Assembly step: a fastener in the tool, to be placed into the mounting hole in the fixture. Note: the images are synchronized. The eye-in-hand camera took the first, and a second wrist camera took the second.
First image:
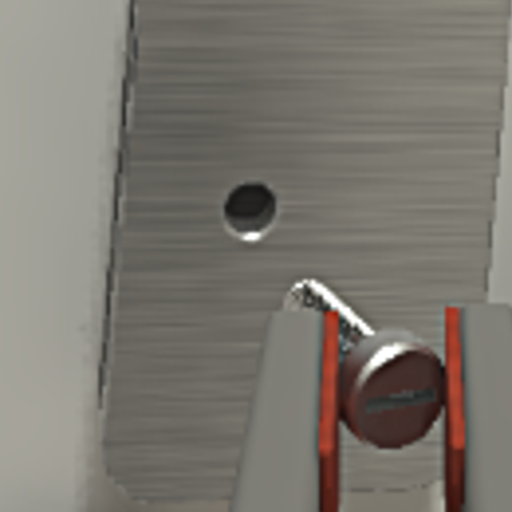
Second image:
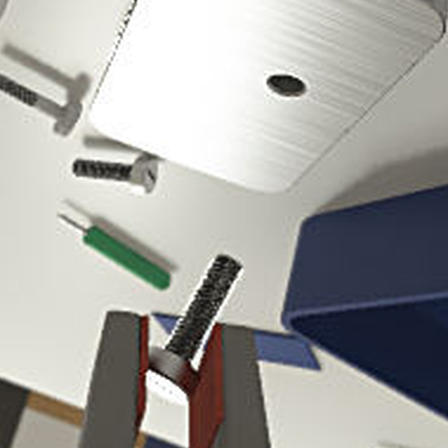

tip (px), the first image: (304,304)
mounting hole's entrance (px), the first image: (251,210)
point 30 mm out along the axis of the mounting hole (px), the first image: (284,316)
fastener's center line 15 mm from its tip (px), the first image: (367,366)
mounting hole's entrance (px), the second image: (286,85)
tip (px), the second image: (229,262)
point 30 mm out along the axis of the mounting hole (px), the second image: (247,240)
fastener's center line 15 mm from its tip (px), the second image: (184,343)
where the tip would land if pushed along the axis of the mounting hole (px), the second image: (274,89)
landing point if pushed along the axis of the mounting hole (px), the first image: (264,188)
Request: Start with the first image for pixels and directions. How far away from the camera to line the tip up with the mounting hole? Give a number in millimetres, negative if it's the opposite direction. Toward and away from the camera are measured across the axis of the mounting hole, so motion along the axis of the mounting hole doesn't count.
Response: 1.9
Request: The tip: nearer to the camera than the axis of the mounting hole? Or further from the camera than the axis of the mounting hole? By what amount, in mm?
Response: 1.9 mm nearer
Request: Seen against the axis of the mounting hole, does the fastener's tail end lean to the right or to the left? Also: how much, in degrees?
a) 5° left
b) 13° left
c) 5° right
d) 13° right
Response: d
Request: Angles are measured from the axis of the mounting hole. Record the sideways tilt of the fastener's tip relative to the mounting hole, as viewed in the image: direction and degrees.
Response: Left, 13°
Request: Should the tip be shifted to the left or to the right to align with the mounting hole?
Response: left
